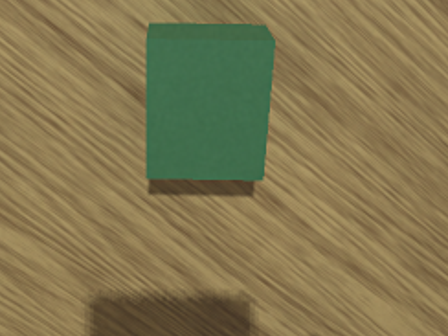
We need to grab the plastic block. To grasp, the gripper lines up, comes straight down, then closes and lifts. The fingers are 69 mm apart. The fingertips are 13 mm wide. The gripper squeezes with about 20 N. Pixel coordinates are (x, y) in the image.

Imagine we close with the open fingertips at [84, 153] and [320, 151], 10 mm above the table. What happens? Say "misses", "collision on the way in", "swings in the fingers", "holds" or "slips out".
holds
